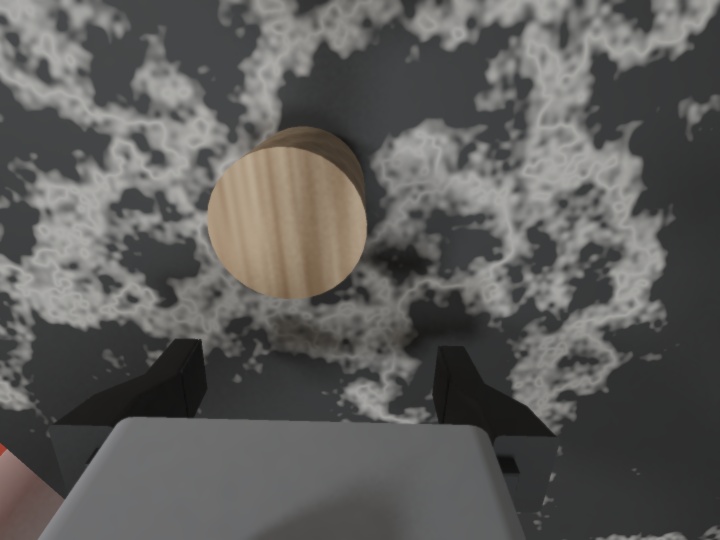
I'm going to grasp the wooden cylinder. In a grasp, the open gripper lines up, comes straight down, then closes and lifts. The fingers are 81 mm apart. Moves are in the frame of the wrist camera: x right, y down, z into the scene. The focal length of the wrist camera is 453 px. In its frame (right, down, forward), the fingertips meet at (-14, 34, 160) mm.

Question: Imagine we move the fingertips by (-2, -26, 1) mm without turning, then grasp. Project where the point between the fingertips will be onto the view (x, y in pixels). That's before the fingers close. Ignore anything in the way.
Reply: (314, 294)

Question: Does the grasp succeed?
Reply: No.

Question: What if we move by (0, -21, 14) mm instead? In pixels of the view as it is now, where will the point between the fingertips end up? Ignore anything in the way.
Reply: (323, 304)
